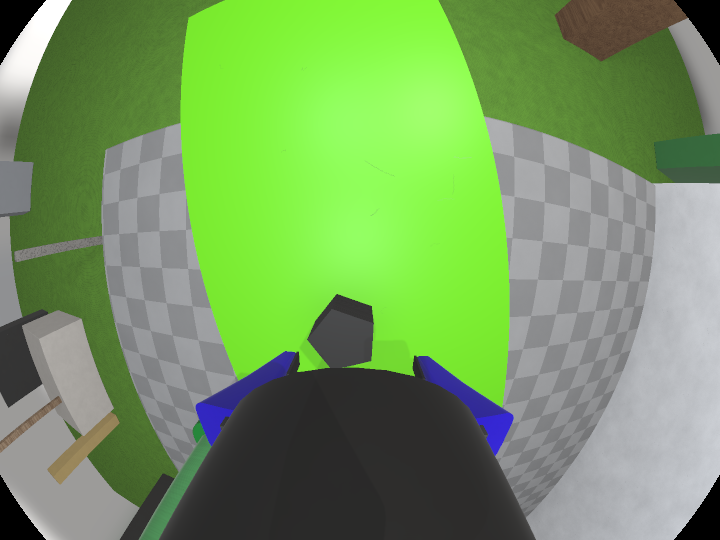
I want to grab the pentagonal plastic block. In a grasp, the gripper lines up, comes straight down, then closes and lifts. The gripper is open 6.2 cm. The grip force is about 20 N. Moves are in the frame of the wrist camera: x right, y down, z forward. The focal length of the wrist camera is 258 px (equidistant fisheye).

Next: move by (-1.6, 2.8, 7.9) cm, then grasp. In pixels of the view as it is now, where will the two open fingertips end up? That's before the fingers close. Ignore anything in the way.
(303, 357) and (374, 360)

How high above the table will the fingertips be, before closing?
2.6 cm

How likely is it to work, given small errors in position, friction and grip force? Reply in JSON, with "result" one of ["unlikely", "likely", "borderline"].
{"result": "unlikely"}

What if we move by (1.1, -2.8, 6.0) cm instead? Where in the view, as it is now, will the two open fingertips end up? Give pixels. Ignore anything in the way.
(330, 296) and (411, 298)

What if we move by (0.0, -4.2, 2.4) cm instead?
(306, 279) and (407, 283)
